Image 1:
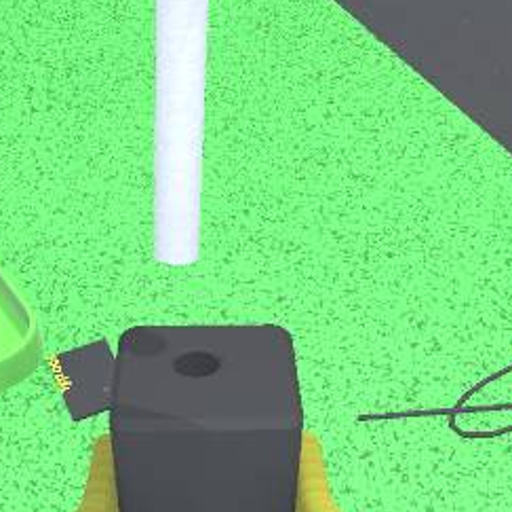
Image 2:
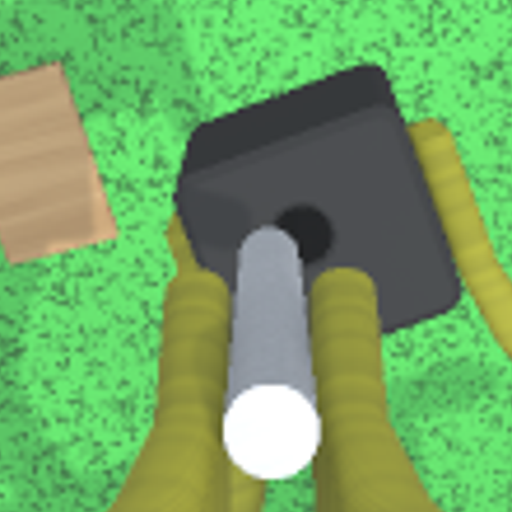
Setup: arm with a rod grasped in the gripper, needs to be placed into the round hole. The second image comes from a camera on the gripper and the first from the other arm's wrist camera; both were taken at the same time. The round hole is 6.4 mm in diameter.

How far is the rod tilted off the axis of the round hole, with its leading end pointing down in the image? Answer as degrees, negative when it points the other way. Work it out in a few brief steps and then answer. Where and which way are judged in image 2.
Leading end at (269, 257)
50 mm back along its center line: (270, 366)
If it were straight, that would be at (261, 444)
The difference has a component of 76.4 px up in the image
At about 13.58 px/mm, that's 76.4 / 13.58 = 5.6 mm
Its rear end leans asin(5.6 / 50) = 6° that way, so its leading end points down in the image
Answer: 6

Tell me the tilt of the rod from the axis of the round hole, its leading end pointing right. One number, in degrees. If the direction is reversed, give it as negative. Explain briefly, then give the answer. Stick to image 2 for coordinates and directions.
Leading end at (269, 257)
50 mm back along its center line: (270, 366)
If it were straight, that would be at (261, 444)
The difference has a component of 8.2 px right
At about 14.21 px/mm, that's 8.2 / 14.21 = 0.6 mm
Its rear end leans asin(0.6 / 50) = 1° that way, so its leading end points left
Answer: -1

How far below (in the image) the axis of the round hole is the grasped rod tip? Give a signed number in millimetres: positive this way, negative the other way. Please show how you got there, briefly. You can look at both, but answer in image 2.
Leading end at (269, 257), round hole at (302, 237)
Gap along the axis ≈ 15.0 mm
Pushed straight in, it lands at (270, 219)
Its miss has a component of 16.8 px up in the image
Scale that way ≈ 9.24 px/mm
Offset = 16.8 / 9.24 = 1.8 mm
Answer: -1.8
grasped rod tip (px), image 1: (176, 255)
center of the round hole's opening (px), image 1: (196, 361)
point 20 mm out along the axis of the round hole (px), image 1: (194, 231)
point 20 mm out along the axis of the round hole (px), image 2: (303, 290)
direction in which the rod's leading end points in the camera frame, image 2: [0.03, -0.12, 0.99]
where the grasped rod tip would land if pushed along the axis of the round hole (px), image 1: (179, 349)

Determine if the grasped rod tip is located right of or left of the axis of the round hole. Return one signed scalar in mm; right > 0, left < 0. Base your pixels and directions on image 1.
-2.4

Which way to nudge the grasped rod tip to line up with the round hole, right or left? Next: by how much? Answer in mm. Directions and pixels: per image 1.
right, 2.4 mm
